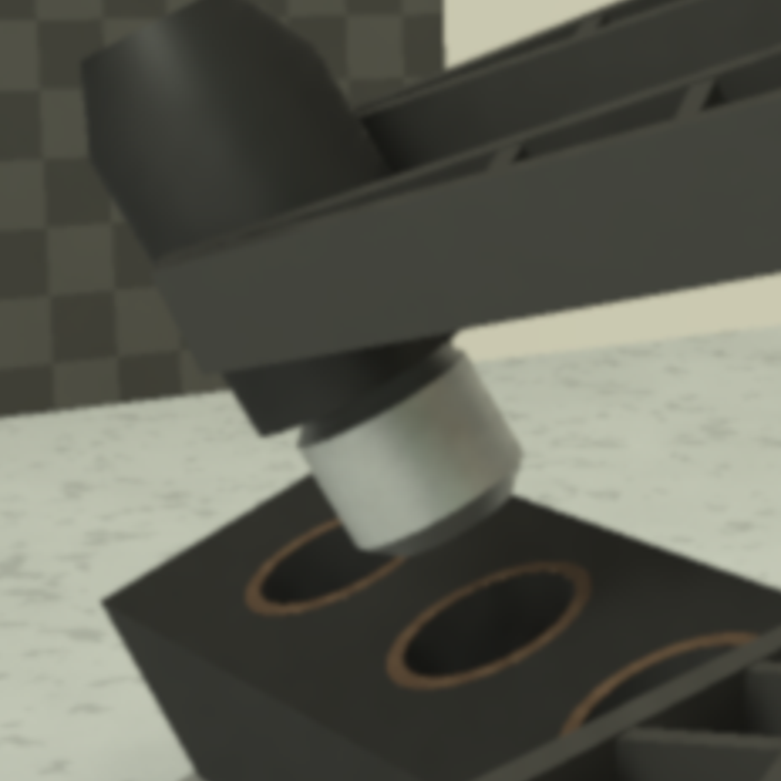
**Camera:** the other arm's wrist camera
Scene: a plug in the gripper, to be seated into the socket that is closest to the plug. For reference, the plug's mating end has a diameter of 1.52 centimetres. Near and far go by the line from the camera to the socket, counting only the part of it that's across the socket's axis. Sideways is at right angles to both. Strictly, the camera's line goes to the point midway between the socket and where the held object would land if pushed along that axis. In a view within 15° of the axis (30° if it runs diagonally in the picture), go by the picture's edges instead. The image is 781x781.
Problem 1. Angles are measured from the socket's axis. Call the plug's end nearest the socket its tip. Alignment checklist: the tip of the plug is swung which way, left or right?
right
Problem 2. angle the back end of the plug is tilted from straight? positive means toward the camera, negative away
-11°
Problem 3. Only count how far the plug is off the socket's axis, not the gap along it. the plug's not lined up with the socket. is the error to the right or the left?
to the right
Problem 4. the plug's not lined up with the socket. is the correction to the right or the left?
to the left
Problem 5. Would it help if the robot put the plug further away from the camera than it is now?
Yes
